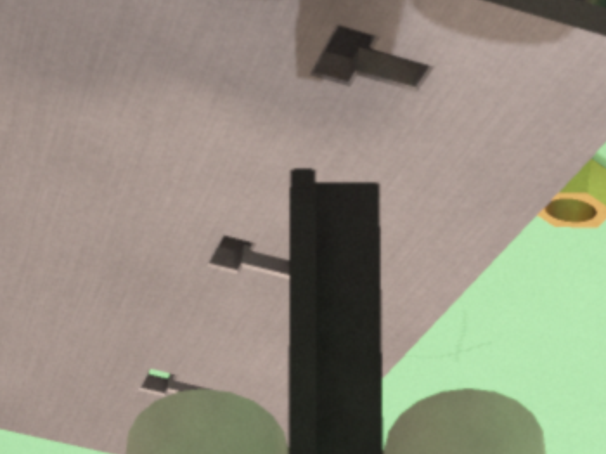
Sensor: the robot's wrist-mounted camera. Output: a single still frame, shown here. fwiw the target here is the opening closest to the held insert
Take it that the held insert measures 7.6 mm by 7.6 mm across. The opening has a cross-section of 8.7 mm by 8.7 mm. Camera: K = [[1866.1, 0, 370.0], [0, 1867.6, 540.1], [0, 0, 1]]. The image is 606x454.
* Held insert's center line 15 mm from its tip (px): (335, 346)
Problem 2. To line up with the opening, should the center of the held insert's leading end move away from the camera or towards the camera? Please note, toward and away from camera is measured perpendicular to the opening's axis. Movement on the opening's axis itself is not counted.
Towards
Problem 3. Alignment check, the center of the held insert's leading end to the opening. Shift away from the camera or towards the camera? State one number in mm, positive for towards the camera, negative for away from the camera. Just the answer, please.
5.2
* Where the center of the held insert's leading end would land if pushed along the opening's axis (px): (351, 91)
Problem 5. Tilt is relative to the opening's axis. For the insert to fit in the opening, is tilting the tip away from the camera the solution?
No
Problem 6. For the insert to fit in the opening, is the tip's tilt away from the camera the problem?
Yes
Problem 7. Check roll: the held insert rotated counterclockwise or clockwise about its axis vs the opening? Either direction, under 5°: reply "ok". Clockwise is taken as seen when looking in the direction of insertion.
Counterclockwise
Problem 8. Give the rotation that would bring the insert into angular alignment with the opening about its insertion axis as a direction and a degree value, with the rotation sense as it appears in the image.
clockwise 16 deg
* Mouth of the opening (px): (374, 65)
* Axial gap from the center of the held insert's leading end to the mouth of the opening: 9.3 mm
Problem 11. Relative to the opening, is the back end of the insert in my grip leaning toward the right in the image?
Yes
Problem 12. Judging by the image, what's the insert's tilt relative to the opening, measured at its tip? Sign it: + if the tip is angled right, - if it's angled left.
-8°
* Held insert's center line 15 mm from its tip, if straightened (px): (308, 350)
